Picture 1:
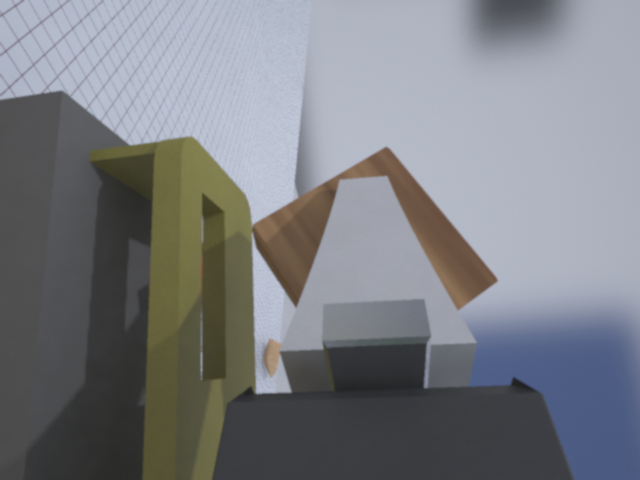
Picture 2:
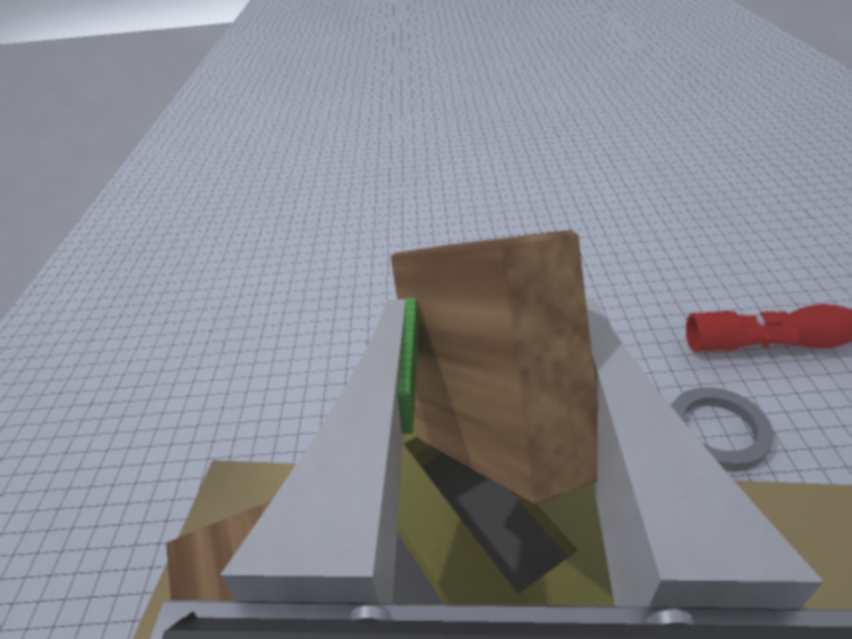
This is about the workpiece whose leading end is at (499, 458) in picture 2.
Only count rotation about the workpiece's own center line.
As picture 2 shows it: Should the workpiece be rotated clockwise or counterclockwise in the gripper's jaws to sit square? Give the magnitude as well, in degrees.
clockwise, 28.7°

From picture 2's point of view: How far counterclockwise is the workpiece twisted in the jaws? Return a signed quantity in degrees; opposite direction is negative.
28.7

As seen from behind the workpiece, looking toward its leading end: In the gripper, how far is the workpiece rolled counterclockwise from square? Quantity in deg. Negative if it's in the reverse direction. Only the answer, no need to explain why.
28.7

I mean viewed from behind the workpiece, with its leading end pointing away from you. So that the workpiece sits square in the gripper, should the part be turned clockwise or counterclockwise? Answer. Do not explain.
clockwise
